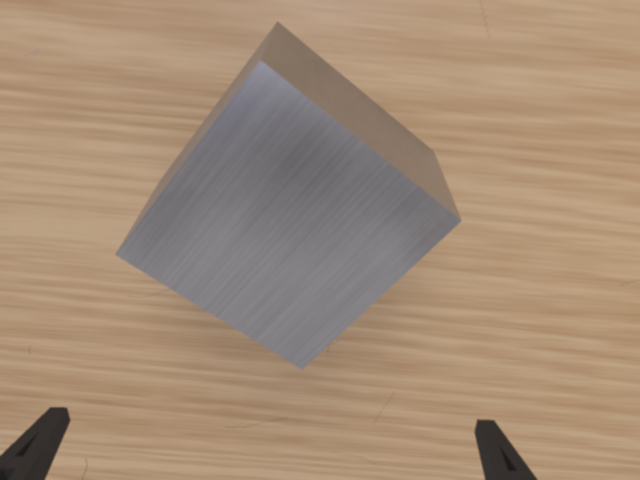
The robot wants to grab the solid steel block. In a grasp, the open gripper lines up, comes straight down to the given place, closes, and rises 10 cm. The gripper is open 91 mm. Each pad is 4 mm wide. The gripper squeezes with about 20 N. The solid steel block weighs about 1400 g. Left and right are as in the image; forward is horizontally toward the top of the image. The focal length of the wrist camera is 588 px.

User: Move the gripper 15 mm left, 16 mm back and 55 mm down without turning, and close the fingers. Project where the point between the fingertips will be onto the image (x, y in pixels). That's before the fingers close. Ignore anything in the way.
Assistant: [241, 322]

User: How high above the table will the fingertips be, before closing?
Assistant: 27 mm

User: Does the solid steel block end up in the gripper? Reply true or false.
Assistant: false

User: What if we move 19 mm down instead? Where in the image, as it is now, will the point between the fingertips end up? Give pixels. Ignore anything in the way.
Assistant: [278, 362]

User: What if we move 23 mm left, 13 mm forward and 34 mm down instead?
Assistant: [194, 286]

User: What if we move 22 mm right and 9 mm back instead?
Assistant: [367, 448]

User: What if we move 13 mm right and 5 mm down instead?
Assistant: [331, 403]

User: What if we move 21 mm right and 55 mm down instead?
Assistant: [356, 281]

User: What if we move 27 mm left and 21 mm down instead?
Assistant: [173, 355]

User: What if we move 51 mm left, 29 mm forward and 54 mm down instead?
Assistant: [101, 194]

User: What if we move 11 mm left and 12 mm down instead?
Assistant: [230, 380]
